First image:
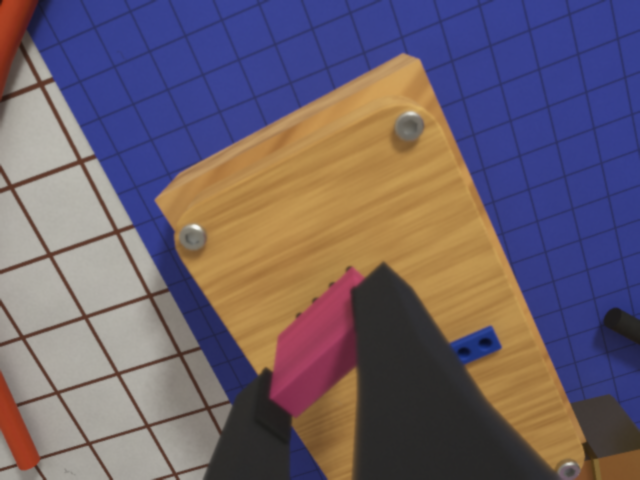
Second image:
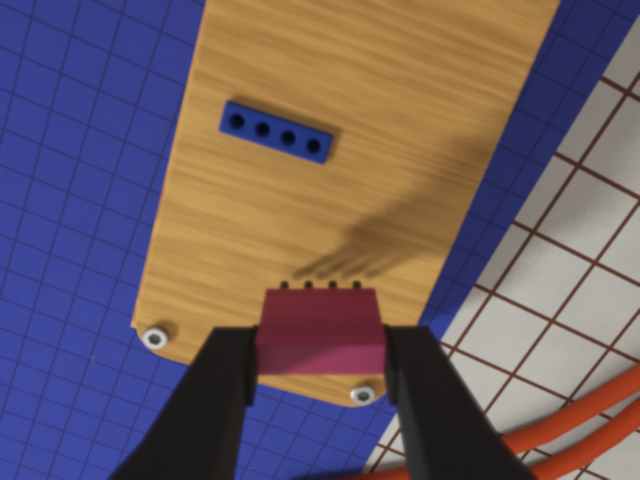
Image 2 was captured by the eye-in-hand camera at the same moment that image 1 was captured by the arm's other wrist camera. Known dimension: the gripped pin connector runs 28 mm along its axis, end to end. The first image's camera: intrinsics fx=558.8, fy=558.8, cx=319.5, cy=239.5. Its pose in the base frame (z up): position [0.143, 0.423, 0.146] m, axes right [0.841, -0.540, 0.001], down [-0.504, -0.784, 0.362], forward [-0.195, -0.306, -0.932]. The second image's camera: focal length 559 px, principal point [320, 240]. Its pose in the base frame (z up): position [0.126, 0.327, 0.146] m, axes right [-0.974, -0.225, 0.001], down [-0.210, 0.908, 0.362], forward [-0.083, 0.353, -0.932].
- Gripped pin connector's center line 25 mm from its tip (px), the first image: [326, 360]
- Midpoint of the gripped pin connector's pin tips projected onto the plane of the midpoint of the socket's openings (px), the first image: [324, 293]
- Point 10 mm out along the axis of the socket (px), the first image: [464, 385]
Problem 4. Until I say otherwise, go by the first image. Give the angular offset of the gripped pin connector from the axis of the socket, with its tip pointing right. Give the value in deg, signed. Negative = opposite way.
0
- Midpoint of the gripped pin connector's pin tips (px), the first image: [324, 293]
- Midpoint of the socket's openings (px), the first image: [453, 358]
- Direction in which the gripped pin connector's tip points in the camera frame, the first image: [0.00, -0.36, 0.93]
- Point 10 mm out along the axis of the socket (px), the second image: [271, 144]
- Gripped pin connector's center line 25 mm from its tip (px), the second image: [320, 349]
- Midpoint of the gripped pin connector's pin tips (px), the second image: [320, 284]
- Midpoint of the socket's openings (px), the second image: [276, 133]
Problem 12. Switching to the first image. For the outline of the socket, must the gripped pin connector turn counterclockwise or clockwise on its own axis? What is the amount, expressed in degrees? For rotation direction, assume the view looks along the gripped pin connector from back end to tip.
Clockwise, 18°
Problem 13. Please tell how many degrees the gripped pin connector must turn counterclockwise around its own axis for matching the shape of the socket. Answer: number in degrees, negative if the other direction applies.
-18
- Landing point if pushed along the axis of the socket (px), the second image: [320, 284]
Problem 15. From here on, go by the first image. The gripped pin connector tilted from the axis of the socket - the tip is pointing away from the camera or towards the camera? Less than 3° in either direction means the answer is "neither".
neither
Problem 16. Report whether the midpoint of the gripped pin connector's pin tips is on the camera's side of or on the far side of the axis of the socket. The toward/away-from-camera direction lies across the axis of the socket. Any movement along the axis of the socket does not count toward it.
Camera's side
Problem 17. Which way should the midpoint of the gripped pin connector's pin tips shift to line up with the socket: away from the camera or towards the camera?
Away
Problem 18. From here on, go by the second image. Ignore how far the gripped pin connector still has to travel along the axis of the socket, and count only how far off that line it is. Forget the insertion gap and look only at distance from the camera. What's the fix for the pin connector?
Move it toward the camera.
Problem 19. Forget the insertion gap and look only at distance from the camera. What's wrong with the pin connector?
Too far from the camera.
